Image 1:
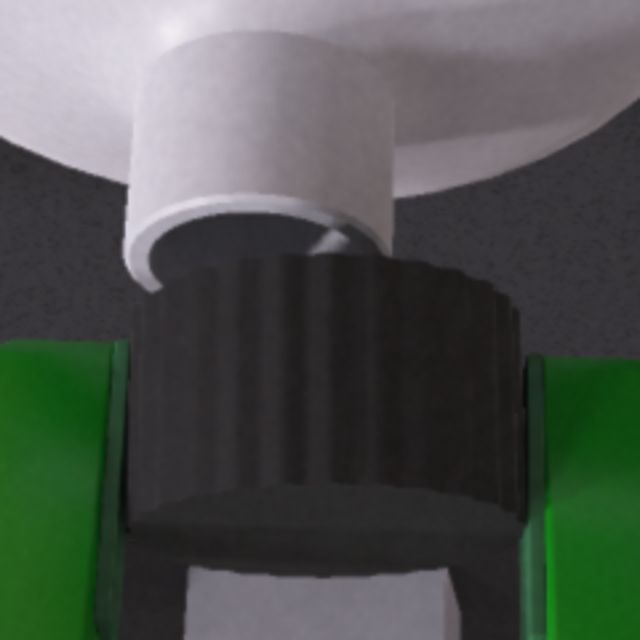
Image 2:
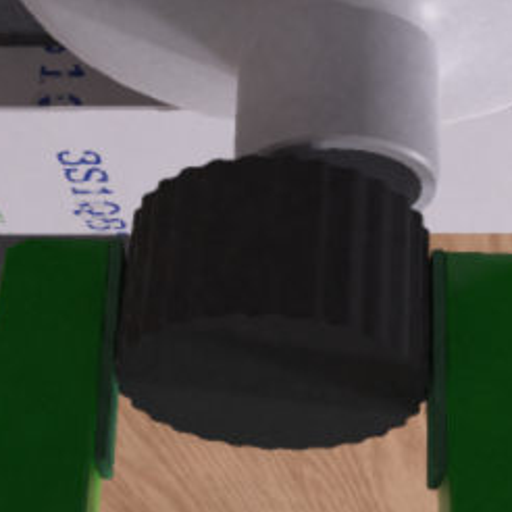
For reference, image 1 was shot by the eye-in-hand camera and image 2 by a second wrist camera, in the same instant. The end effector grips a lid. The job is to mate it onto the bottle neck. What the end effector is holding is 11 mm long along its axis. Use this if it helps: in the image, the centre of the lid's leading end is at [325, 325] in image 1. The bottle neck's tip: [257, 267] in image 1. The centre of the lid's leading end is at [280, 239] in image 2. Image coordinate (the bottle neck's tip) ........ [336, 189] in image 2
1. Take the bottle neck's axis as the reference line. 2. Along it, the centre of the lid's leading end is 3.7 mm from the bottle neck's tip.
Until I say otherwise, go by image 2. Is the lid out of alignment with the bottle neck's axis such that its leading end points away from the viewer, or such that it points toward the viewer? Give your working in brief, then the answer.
If it were straight, the lid would be seen about 65° from end-on
It's seen about 59° from end-on
Its rear end leans 65 - 59 = 6° toward the viewer, so its leading end points away from the viewer
Answer: away
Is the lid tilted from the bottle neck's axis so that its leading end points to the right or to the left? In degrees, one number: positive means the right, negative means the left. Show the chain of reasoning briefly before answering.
Leading end at [280, 239]
10 mm back along its center line: [271, 368]
If it were straight, that would be at [276, 375]
The difference has a component of 4.8 px to the left
At about 14.99 px/mm, that's 4.8 / 14.99 = 0.3 mm
Its rear end leans asin(0.3 / 10) = 2° that way, so its leading end points to the right
Answer: +2
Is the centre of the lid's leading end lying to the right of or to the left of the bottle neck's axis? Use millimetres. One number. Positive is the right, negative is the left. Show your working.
Leading end at [280, 239], bottle neck at [336, 189]
Gap along the axis ≈ 3.7 mm
Pushed straight on, it lands at [282, 191]
Its miss has a component of 54.1 px to the left
Scale that way ≈ 14.22 px/mm
Offset = 54.1 / 14.22 = 3.8 mm
Answer: -3.8
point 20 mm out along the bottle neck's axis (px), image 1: [240, 618]
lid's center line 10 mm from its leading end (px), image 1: [326, 507]
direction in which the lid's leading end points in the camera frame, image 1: [-0.01, -0.96, 0.28]
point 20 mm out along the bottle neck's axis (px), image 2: [332, 464]
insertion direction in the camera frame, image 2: [0.03, -0.93, 0.36]
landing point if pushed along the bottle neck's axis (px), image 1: [327, 263]
